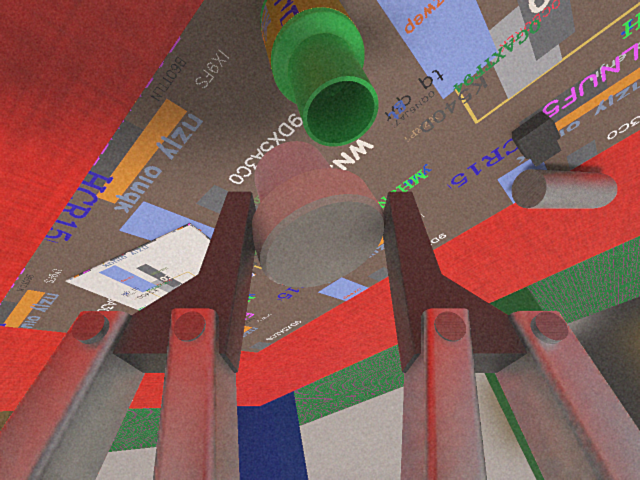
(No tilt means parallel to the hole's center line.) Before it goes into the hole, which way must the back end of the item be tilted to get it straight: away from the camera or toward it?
The back end must be tilted 2° away from the camera.

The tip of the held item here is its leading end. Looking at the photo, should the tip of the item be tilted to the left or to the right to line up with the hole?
To the right.

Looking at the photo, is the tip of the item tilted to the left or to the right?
To the left.

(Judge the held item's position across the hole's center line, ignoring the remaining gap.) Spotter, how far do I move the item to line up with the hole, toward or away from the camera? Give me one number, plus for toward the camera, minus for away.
-5 mm

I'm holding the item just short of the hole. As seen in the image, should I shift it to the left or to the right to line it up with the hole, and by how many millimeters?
To the right, 19 mm
